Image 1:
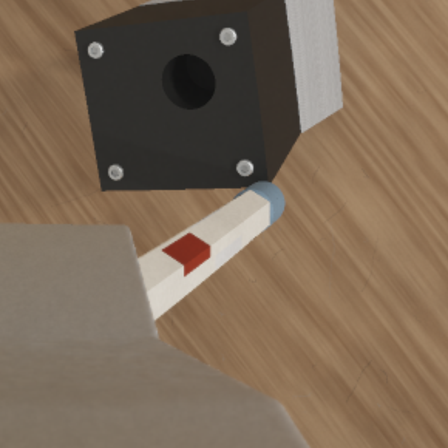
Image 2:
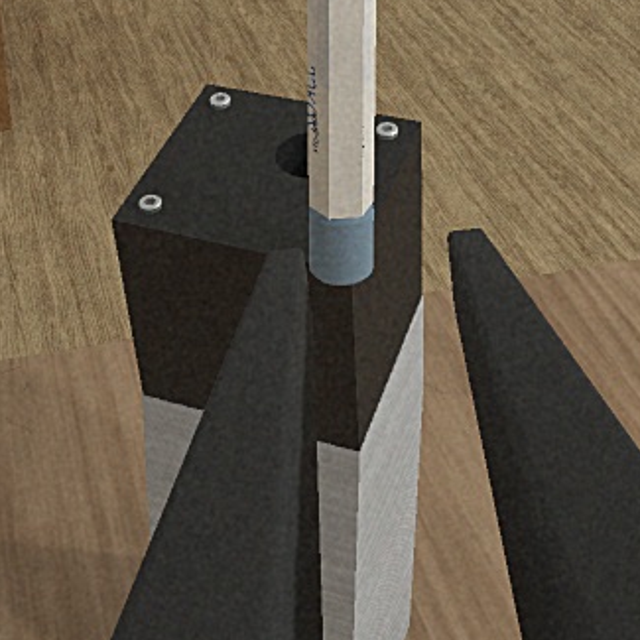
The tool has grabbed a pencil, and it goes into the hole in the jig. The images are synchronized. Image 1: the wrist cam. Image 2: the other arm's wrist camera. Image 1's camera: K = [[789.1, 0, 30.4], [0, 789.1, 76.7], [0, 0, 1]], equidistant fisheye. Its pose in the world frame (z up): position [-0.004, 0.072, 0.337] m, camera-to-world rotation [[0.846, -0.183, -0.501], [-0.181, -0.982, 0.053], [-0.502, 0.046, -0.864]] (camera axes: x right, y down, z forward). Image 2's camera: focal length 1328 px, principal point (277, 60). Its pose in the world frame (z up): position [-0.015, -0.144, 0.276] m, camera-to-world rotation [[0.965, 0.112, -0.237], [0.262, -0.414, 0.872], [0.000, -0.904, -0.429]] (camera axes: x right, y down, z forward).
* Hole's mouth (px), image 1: (188, 82)
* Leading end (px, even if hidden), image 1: (264, 202)
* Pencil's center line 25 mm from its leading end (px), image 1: (236, 223)
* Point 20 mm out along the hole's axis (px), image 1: (161, 102)
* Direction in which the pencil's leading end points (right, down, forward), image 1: [0.52, -0.04, 0.85]
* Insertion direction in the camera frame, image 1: [0.48, -0.22, 0.85]
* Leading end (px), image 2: (341, 271)
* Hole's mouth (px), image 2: (311, 154)
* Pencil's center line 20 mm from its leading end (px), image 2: (341, 168)
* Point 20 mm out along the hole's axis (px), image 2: (306, 70)
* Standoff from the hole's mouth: 3 mm
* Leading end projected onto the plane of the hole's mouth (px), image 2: (341, 282)
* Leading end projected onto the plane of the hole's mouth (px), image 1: (267, 198)
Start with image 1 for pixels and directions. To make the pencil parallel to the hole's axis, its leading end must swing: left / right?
Left
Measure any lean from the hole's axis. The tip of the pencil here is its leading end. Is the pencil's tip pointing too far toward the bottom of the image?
Yes
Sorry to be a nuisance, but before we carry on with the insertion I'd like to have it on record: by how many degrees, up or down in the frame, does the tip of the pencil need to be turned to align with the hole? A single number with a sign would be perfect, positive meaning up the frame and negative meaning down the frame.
+10°
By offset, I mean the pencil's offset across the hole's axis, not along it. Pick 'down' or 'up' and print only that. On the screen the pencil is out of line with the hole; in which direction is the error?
down
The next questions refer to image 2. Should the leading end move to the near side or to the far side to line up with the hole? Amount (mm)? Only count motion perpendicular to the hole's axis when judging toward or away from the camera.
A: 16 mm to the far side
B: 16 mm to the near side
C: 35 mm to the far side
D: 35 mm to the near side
C
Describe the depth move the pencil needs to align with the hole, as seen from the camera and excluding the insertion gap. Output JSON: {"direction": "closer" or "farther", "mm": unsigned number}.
{"direction": "farther", "mm": 35}
